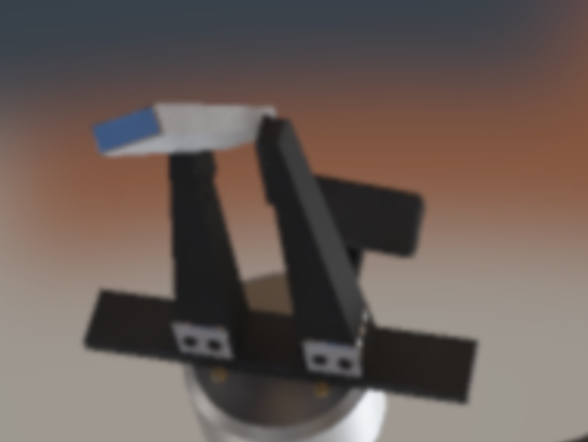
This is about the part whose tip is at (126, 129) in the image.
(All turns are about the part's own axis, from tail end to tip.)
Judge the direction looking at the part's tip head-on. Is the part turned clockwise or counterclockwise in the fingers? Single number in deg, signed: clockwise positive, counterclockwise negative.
-23
